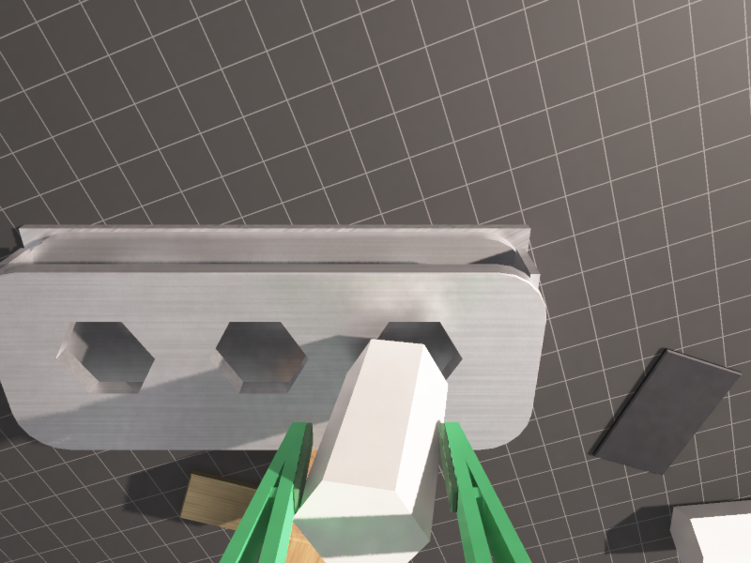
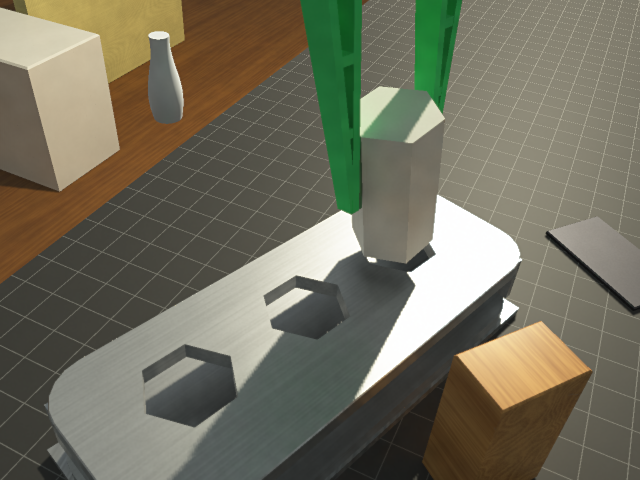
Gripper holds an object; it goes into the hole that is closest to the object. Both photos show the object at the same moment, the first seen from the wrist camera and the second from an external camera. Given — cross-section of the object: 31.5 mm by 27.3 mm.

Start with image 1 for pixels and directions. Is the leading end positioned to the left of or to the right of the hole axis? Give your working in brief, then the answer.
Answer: Leading end at (396, 378), hole at (413, 359)
Gap along the axis ≈ 9.8 mm
Pushed straight in, it lands at (395, 360)
Its miss has a component of 17.5 px to the left
Scale that way ≈ 3.08 px/mm
Offset = 17.5 / 3.08 = 5.7 mm
So: left
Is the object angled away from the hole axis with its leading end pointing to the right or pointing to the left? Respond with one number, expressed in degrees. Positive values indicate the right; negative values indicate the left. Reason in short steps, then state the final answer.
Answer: Leading end at (396, 378)
50 mm back along its center line: (364, 508)
If it were straight, that would be at (404, 509)
The difference has a component of 39.2 px to the left
At about 4.32 px/mm, that's 39.2 / 4.32 = 9.1 mm
Its back end leans asin(9.1 / 50) = 10° that way, so its leading end points to the right
So: 10
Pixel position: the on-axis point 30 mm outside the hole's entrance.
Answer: (419, 420)
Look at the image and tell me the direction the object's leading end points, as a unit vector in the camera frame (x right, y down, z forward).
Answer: [0.18, -0.45, 0.87]
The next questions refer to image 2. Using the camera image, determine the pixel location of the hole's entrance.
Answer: (396, 245)
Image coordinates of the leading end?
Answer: (391, 233)
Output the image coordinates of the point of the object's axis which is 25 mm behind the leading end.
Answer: (393, 185)
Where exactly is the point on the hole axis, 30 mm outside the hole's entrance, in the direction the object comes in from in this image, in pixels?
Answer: (407, 183)
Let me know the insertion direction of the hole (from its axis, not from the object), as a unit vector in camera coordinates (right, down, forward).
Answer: [-0.05, 0.77, 0.64]
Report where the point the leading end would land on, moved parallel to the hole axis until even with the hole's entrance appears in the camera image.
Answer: (388, 252)
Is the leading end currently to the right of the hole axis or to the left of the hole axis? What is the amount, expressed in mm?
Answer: 2.6 mm left
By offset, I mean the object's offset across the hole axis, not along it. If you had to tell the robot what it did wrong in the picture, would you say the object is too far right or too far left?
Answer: I'd say it's too far left.
